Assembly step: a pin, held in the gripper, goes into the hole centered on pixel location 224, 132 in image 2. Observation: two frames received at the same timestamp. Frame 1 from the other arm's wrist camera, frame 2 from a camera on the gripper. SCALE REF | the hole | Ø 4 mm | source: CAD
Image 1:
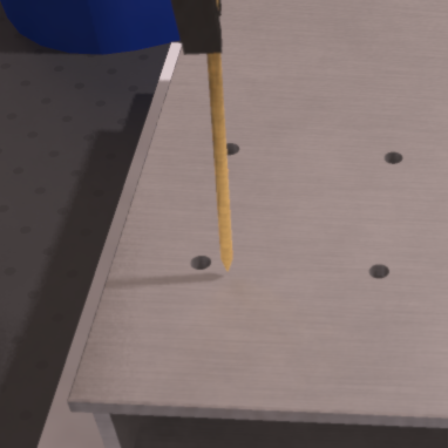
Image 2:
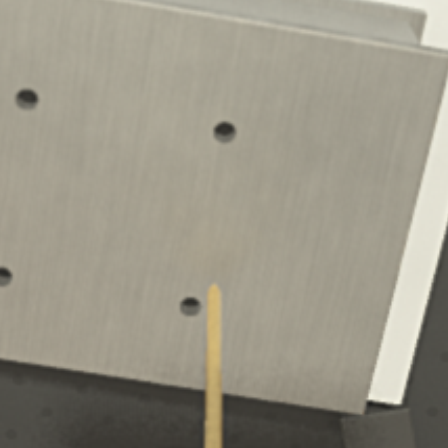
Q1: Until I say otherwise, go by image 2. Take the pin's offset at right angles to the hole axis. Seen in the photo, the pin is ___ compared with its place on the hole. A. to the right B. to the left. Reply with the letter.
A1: B
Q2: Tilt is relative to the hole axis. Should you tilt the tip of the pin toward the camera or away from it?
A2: toward
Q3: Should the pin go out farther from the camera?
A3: No
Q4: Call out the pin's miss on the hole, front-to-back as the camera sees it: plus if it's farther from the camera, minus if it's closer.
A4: +28.6 mm
